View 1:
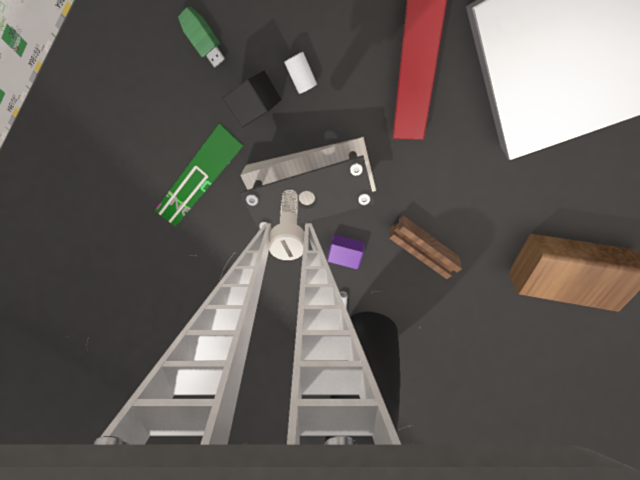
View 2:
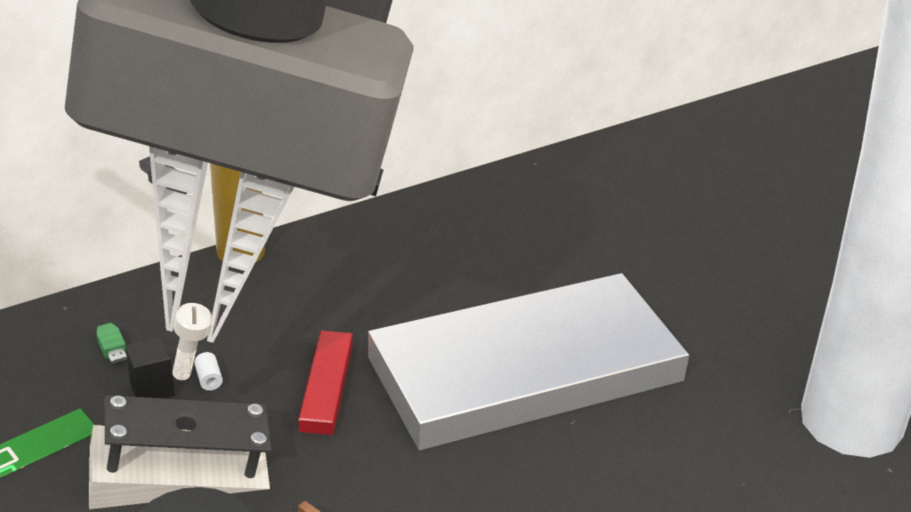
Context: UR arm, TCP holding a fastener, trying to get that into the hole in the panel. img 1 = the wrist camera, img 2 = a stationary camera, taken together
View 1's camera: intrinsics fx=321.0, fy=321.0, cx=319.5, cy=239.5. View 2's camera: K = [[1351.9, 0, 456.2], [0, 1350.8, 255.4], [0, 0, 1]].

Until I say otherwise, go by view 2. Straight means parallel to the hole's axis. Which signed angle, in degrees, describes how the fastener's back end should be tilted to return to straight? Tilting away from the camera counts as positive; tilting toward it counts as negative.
+9°
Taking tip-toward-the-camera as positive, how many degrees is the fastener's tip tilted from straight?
-9 degrees
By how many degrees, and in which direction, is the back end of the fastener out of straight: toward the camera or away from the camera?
9°, toward the camera
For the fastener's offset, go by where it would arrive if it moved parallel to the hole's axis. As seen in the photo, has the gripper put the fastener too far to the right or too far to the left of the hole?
It has put it too far to the left.
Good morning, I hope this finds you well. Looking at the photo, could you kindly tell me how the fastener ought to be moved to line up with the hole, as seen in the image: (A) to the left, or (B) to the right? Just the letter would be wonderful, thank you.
B
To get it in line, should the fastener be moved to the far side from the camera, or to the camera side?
To the camera side, 11.4 mm.
